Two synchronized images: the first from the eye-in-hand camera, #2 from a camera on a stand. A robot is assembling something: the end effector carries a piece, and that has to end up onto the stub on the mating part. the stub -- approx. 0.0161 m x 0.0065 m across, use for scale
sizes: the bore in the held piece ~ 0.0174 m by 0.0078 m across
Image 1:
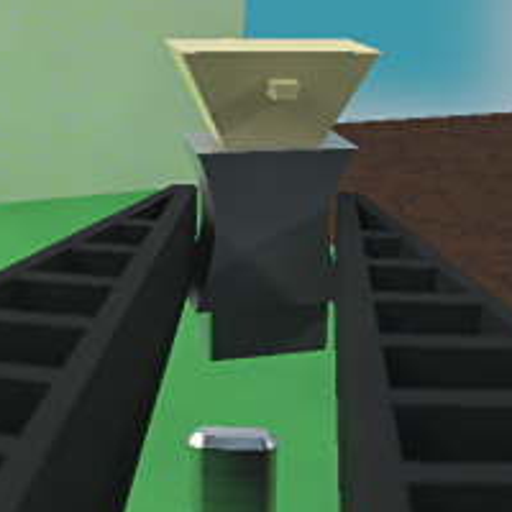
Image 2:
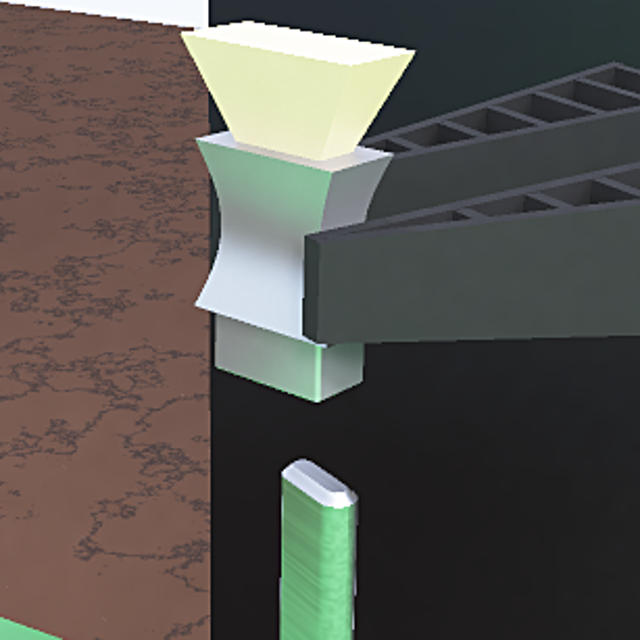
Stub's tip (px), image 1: [233, 431]
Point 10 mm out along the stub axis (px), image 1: [233, 382]
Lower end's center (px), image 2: [288, 374]
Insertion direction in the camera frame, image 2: [-0.03, 0.94, 0.33]
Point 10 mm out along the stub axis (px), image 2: [320, 417]

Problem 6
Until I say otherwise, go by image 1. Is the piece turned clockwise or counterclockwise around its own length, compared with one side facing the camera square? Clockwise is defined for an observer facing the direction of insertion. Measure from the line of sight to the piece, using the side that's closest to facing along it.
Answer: Counterclockwise

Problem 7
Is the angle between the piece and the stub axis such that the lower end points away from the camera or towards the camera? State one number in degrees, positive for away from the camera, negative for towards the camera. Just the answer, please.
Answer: 1
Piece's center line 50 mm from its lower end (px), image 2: [295, 54]

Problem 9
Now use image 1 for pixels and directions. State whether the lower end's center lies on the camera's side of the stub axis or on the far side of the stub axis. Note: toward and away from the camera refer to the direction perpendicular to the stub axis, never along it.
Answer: Far side
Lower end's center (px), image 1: [260, 342]
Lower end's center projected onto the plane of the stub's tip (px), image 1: [258, 423]

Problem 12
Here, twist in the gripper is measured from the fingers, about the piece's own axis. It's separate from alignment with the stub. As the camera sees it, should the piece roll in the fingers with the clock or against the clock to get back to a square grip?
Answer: with the clock

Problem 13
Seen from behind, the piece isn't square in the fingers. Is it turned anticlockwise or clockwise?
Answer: anticlockwise
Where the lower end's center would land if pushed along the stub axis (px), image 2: [286, 470]

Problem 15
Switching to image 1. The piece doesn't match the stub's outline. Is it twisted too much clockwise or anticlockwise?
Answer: anticlockwise

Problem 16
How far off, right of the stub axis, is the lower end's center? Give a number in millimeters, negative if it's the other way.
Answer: 4.5

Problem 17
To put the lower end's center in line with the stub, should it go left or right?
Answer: Left
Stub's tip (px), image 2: [319, 476]

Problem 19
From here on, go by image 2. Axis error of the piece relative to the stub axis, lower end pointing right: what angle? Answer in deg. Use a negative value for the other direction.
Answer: -1
